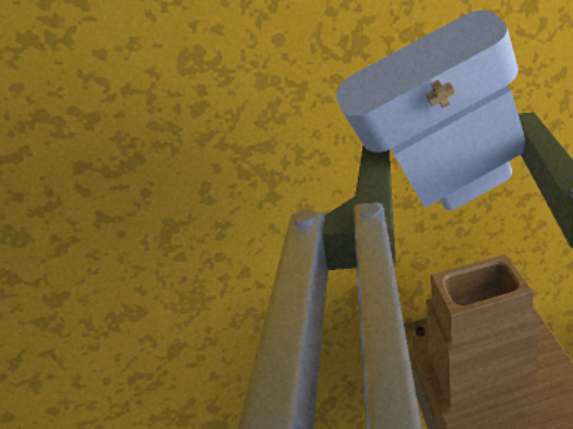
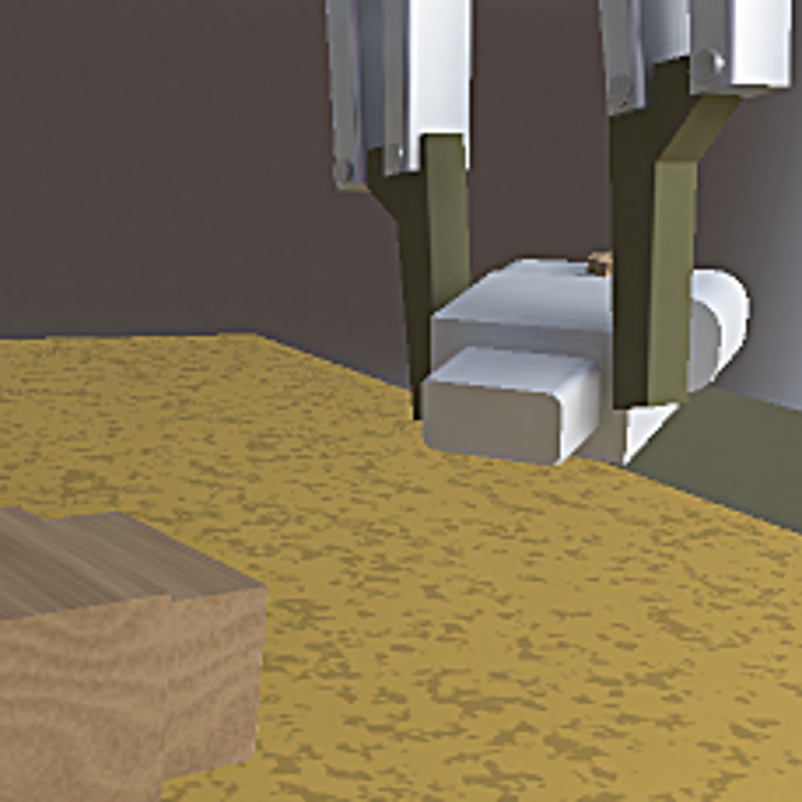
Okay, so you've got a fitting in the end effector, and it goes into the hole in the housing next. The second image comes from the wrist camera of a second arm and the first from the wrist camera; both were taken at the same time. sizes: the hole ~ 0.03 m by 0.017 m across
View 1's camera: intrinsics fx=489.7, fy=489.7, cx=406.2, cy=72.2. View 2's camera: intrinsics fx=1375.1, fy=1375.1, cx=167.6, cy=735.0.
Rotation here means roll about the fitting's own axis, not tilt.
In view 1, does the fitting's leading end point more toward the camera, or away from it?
Away
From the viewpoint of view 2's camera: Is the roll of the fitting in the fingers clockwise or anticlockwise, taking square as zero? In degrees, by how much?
16° clockwise
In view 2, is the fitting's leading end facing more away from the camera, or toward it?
Toward
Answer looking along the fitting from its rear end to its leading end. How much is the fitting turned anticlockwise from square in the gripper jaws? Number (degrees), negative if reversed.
16
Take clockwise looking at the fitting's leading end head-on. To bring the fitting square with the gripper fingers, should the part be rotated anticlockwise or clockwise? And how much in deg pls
16° anticlockwise
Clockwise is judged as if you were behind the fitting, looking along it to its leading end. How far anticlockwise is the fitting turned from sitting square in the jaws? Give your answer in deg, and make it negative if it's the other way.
16
